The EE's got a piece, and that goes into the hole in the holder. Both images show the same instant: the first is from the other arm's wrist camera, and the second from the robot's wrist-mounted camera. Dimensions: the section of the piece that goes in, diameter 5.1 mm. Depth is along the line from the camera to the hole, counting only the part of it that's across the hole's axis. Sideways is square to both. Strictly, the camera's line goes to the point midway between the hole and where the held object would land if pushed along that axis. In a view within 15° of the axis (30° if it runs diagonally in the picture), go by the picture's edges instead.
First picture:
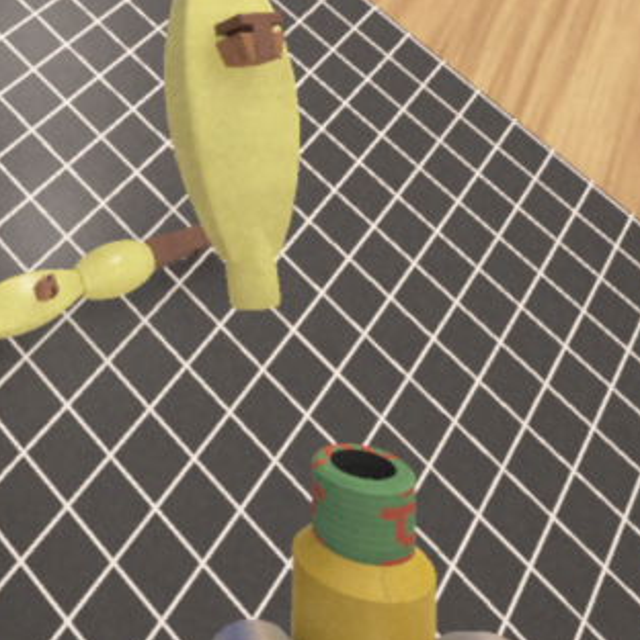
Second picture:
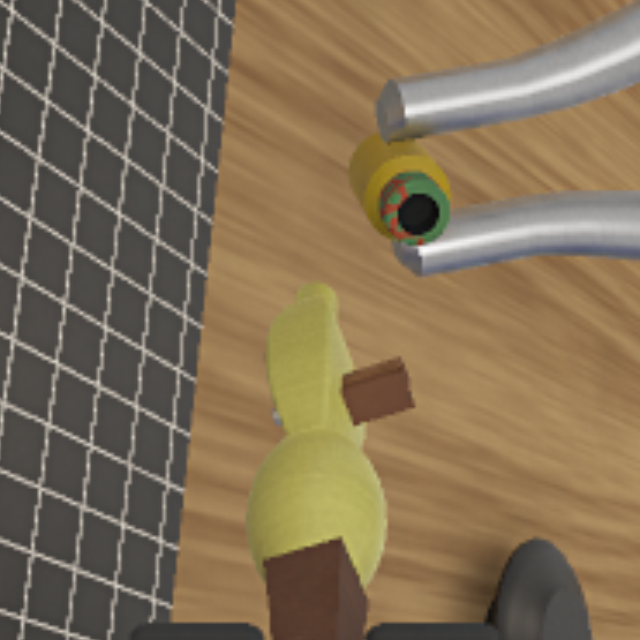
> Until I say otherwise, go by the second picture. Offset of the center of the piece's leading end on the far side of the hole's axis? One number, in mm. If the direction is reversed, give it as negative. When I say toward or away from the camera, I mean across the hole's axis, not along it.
+0.4
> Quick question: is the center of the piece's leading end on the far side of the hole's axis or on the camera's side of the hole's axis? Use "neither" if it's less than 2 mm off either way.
neither
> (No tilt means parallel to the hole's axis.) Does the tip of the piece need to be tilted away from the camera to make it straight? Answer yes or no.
yes
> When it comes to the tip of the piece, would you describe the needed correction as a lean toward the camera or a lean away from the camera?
Away
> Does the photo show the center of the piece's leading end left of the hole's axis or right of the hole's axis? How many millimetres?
Left, 15.7 mm
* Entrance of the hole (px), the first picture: (362, 464)
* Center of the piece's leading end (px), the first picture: (255, 306)
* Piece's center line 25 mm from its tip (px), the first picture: (225, 61)
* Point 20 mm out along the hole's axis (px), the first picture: (364, 219)
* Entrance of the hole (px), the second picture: (418, 214)
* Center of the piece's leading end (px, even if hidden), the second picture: (316, 299)
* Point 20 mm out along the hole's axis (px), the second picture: (450, 260)
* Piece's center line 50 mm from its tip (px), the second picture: (316, 532)
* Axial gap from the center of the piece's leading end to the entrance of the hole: 8.3 mm
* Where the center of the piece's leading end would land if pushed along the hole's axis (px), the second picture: (307, 279)
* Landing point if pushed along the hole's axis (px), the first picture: (254, 390)
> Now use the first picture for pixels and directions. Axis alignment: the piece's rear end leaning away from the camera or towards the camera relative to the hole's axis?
Away
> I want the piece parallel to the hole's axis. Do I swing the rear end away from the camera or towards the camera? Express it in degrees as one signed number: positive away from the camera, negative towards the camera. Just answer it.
-6
